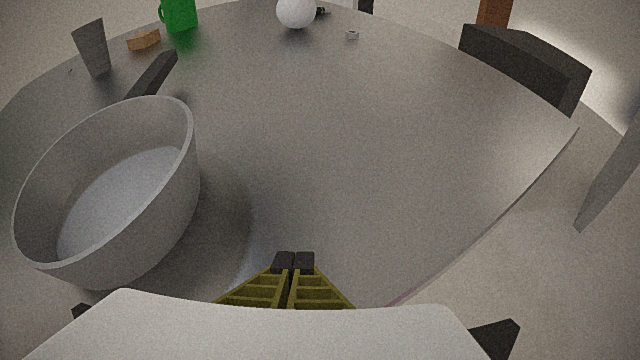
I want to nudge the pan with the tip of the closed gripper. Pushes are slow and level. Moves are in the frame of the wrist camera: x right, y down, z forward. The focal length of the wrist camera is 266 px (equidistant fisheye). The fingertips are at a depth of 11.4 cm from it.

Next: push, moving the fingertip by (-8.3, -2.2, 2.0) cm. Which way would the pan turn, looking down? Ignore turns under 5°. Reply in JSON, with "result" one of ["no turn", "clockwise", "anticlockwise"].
{"result": "no turn"}
